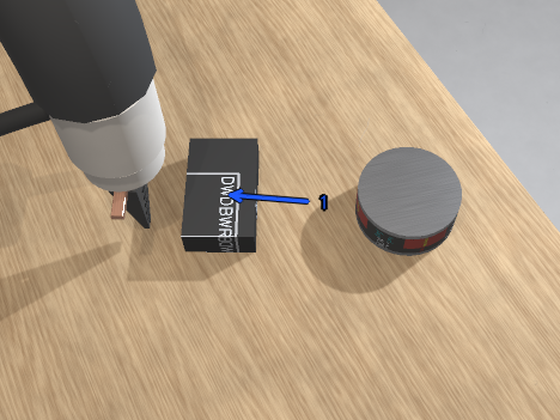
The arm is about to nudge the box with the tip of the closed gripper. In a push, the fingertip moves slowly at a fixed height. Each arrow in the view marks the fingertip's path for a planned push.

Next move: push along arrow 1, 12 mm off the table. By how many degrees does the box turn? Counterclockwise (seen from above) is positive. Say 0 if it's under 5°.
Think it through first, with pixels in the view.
The push goes from (307, 201) to (231, 195).
In the view, it goes mostly left.
The center of mass is at (222, 194).
The push's line passes through the center of mass.
Pushing left, through the center of mass, slides it with almost no turn.
Answer: 0
